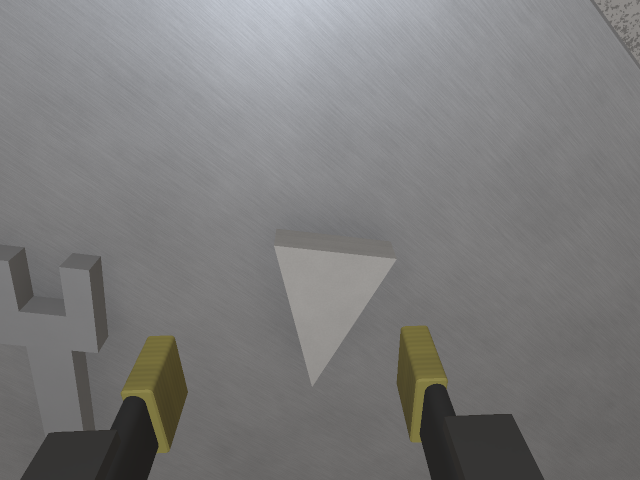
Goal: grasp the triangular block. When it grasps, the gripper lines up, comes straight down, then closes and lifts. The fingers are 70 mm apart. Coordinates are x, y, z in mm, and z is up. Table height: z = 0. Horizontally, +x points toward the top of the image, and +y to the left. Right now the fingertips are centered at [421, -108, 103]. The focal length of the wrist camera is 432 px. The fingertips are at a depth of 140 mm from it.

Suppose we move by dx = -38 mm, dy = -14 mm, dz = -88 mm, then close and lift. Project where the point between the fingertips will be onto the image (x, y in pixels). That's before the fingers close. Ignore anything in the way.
[323, 297]

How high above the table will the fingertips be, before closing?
16 mm

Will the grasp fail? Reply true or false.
false

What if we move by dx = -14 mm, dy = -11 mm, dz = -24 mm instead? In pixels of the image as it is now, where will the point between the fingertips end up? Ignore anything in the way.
[322, 343]

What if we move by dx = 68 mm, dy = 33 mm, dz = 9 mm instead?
[134, 170]

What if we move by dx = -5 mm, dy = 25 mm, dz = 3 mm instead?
[212, 381]

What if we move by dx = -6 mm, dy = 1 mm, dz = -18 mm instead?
[289, 337]
